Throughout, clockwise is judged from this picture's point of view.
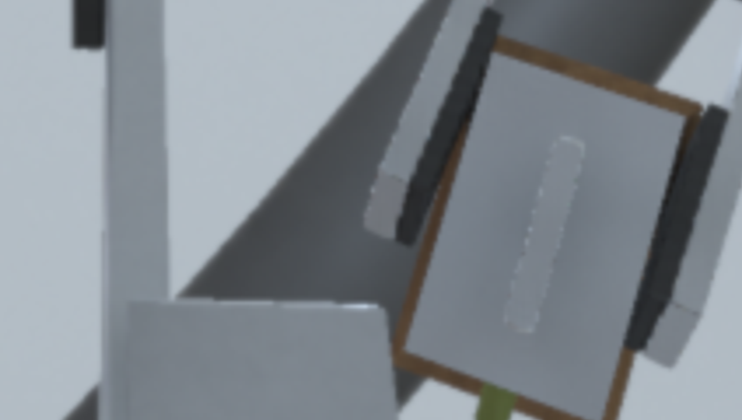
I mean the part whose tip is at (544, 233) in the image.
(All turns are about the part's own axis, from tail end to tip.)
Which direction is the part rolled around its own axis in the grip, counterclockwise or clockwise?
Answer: counterclockwise
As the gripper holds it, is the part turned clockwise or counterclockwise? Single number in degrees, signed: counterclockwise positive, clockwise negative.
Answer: 5
